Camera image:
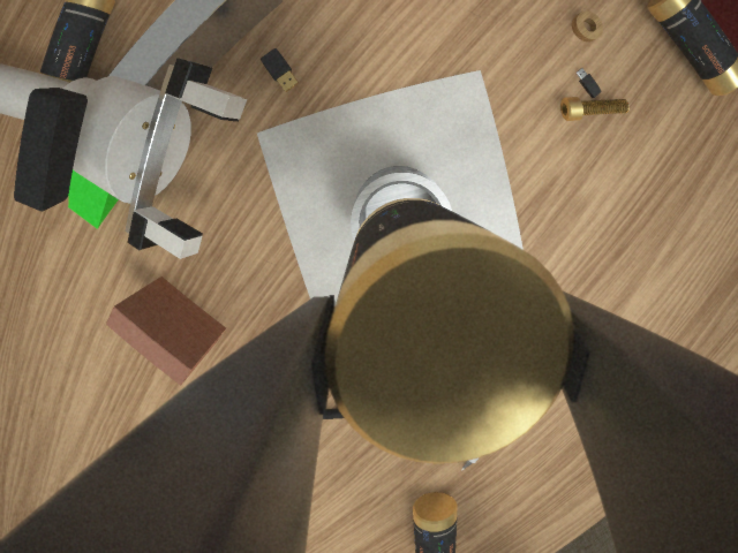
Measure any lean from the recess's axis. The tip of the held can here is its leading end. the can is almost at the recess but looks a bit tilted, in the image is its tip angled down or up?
its tip is angled down.

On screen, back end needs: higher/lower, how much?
Lower, 3°

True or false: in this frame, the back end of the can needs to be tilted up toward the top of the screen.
False

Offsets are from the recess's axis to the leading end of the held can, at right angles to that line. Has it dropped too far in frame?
No

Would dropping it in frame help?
Yes

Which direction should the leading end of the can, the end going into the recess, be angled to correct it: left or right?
right

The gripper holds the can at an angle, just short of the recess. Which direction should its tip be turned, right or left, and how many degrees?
Right, 2 degrees
